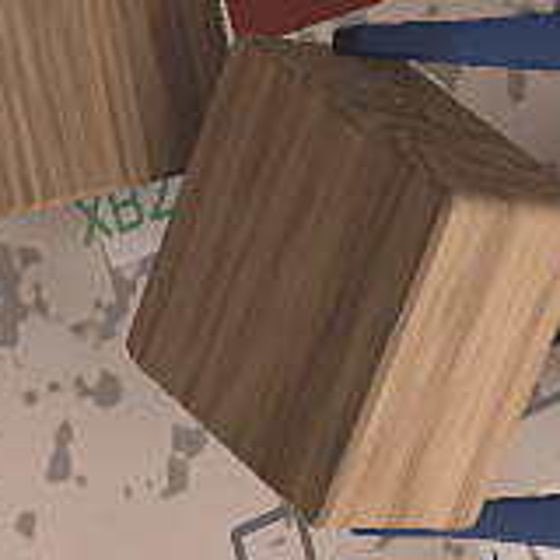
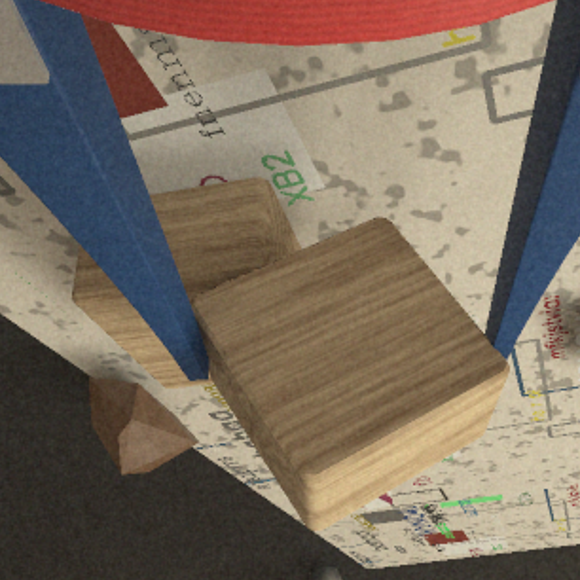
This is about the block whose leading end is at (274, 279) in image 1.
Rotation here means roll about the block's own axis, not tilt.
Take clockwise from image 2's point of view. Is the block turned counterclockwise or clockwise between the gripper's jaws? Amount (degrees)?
Counterclockwise, 31 degrees
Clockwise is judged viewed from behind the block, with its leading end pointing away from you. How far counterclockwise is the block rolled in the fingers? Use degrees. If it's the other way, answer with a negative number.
31
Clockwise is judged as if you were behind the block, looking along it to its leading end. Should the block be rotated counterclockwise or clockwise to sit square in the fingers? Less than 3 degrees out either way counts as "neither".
Clockwise
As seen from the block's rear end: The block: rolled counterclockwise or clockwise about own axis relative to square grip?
Counterclockwise
